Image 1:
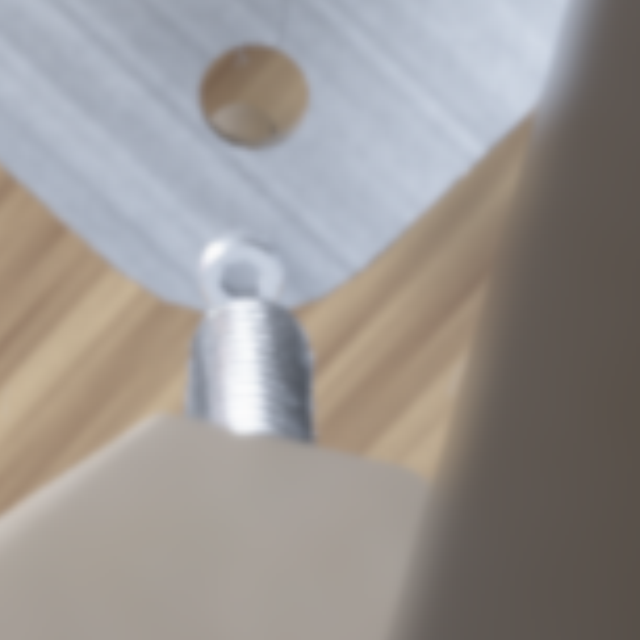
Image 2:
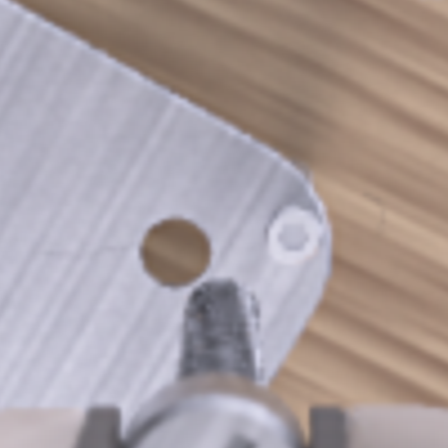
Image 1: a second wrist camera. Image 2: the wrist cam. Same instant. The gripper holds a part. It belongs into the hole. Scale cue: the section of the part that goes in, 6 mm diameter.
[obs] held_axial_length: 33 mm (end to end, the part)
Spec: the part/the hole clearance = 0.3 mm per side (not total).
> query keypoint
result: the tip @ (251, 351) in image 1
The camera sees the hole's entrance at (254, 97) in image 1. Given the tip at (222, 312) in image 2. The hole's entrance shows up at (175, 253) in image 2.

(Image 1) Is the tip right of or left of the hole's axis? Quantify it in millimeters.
0 mm
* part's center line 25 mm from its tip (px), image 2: (215, 439)
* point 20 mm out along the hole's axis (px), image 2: (160, 320)
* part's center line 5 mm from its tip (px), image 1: (249, 406)
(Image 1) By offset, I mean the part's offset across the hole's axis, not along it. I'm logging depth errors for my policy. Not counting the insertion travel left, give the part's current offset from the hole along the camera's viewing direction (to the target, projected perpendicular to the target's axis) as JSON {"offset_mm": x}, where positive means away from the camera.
{"offset_mm": 5}
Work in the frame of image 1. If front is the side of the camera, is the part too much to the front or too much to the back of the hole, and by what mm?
Too much to the back, 5 mm.
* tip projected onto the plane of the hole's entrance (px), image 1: (249, 175)
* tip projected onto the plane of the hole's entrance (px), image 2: (228, 243)
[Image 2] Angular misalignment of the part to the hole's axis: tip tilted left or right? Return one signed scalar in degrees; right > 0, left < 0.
-1
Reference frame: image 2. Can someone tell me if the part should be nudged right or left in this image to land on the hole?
It should be nudged left.
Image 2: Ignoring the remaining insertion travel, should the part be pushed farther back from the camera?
Yes.
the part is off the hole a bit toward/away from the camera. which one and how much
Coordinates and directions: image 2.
toward, 2 mm
